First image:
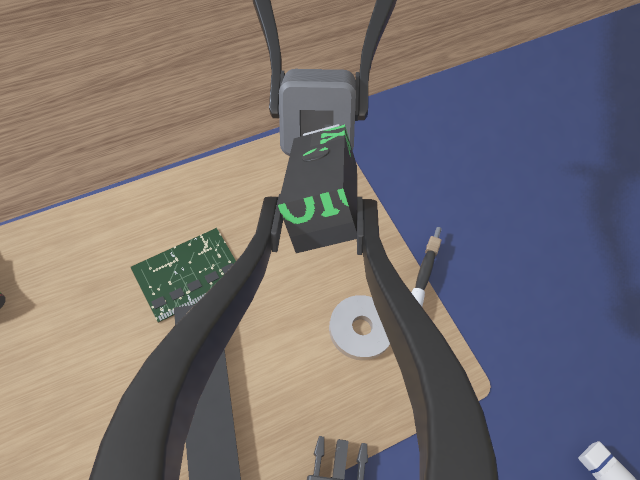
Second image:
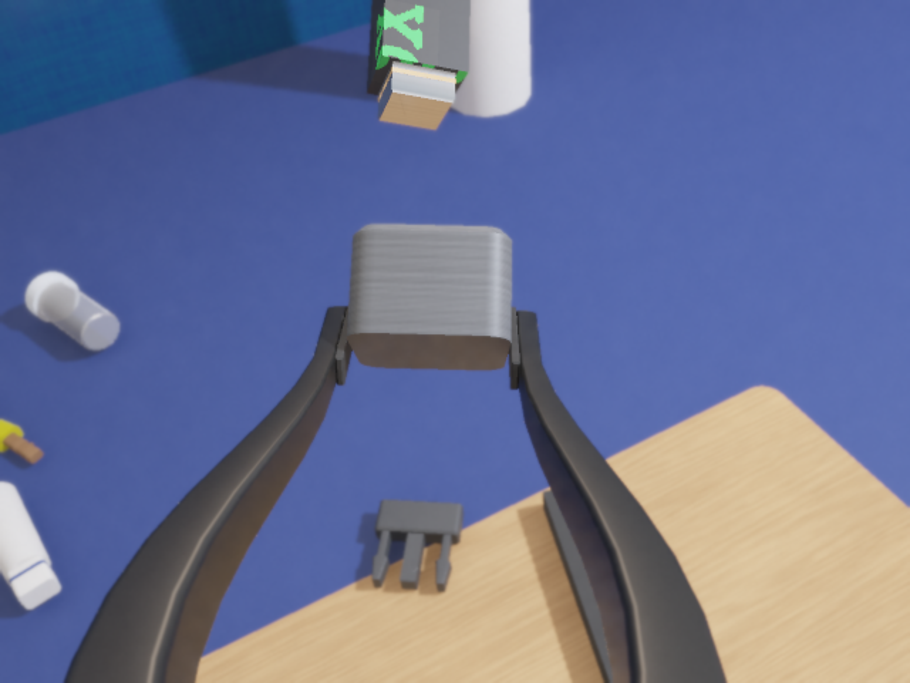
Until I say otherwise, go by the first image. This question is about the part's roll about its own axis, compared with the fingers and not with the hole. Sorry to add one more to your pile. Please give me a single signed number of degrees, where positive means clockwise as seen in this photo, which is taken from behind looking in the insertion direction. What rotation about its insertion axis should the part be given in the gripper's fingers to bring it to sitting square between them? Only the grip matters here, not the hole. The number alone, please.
17
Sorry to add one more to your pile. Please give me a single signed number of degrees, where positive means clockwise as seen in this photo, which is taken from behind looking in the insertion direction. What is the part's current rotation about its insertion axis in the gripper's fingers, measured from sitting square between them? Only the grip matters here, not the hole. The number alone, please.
-17
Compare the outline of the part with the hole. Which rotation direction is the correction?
Clockwise
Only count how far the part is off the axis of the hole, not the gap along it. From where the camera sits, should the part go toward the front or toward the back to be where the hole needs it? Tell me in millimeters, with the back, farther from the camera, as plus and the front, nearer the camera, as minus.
+3.5 mm
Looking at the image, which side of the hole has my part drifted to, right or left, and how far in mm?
Right, 4.2 mm
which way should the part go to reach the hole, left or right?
left
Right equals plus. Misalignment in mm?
4.2 mm
